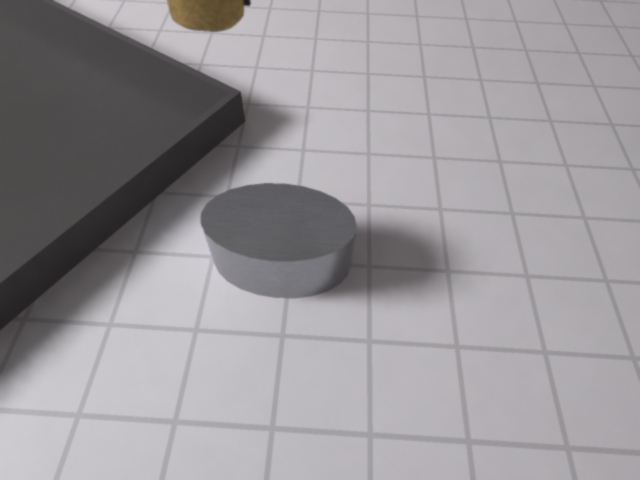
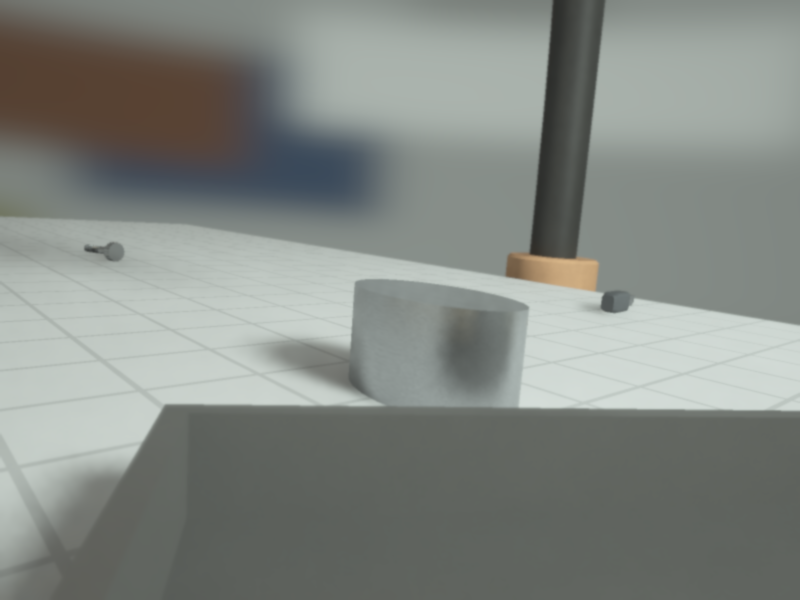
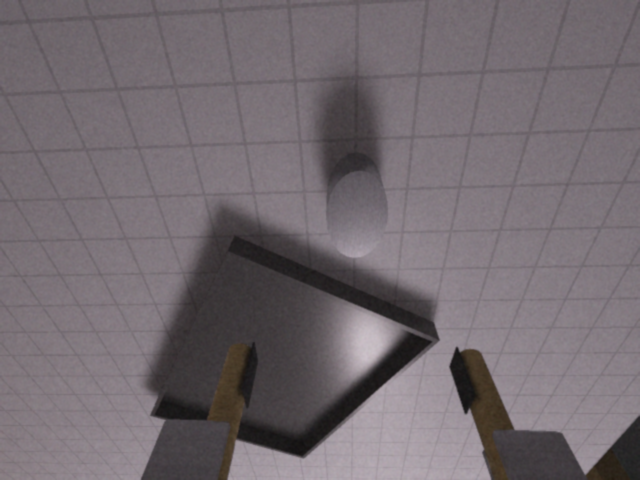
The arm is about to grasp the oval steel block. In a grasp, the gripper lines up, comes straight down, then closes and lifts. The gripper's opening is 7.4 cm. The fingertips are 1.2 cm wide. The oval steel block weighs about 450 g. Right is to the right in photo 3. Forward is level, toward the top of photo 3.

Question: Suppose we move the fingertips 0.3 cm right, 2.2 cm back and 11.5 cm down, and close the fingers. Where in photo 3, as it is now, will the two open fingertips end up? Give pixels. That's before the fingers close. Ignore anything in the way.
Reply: (294, 235) and (400, 237)

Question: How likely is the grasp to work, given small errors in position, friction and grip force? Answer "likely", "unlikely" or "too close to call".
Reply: too close to call
